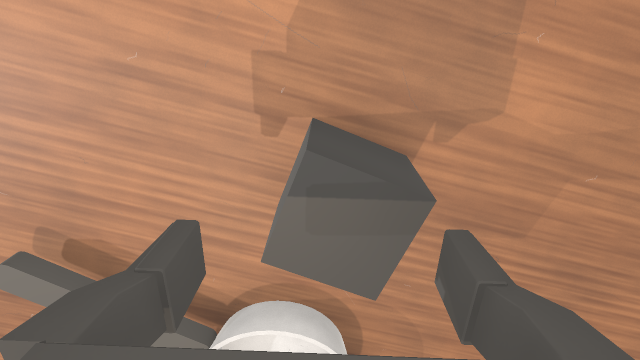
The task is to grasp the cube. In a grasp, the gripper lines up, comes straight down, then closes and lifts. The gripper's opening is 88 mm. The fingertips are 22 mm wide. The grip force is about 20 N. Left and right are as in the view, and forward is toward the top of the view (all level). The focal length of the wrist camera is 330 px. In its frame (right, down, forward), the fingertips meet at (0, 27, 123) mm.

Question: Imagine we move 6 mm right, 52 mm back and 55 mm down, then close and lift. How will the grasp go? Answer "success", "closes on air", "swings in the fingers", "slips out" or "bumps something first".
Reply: slips out

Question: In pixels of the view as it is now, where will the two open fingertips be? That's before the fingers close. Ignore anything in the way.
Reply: (258, 268) and (408, 274)

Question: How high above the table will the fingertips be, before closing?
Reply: 34 mm

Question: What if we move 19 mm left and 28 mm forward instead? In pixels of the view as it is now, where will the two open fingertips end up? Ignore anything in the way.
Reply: (136, 178) and (394, 187)

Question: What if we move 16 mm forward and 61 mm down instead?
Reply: (239, 155) and (407, 160)
